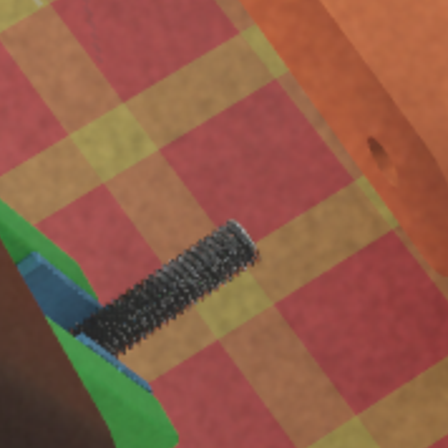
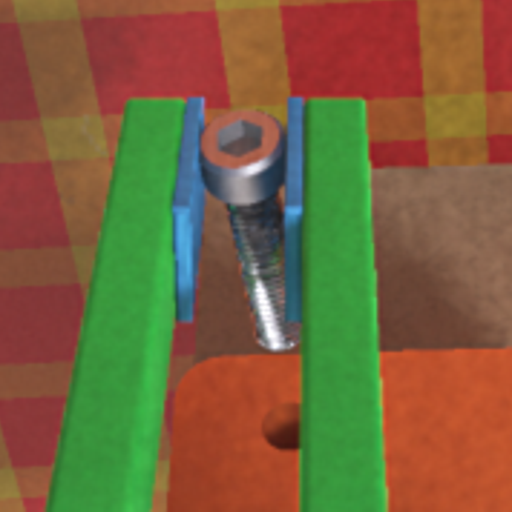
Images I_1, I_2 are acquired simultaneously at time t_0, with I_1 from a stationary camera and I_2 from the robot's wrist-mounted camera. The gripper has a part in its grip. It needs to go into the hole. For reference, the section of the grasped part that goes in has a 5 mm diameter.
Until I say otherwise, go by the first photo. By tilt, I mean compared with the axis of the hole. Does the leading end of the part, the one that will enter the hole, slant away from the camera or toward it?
away
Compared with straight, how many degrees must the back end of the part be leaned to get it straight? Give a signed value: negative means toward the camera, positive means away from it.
+2°
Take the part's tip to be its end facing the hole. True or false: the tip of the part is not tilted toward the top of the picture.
False
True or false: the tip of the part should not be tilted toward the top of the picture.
True
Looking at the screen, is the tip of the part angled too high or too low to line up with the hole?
Too high
